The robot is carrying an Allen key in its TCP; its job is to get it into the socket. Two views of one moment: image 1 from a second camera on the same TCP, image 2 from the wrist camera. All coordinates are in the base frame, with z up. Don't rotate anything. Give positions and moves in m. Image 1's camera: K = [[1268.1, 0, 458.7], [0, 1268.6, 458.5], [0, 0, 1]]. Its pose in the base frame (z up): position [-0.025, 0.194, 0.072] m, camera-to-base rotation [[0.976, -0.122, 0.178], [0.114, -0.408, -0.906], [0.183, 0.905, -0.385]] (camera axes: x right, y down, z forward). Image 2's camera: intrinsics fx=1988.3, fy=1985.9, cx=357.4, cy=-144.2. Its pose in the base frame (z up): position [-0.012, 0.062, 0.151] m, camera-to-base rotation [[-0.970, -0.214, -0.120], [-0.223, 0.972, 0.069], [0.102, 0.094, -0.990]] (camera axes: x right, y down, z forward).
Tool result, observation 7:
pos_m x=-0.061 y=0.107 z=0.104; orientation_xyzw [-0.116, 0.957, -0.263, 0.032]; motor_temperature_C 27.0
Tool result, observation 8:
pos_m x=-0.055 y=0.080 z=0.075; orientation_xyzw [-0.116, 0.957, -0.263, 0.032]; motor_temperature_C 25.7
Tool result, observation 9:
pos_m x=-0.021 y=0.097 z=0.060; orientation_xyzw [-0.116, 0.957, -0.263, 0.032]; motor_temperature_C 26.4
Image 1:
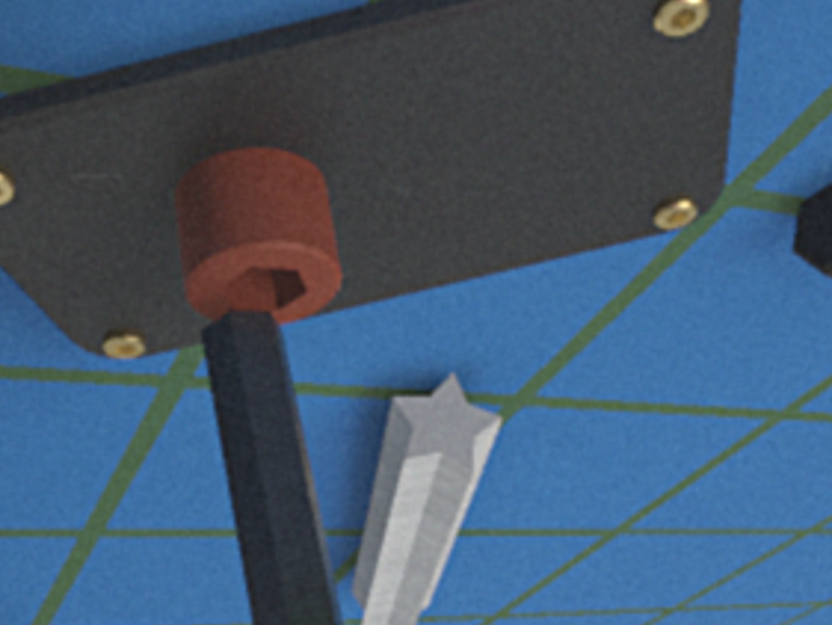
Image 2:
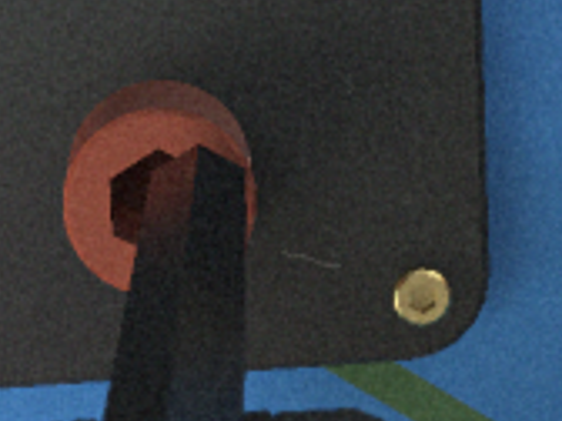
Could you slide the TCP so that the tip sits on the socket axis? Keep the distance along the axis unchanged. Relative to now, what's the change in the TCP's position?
x=0.002 y=0.002 z=0.000
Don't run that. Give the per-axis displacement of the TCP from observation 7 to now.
x=0.040 y=-0.010 z=-0.044
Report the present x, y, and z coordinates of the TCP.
x=-0.021 y=0.097 z=0.060
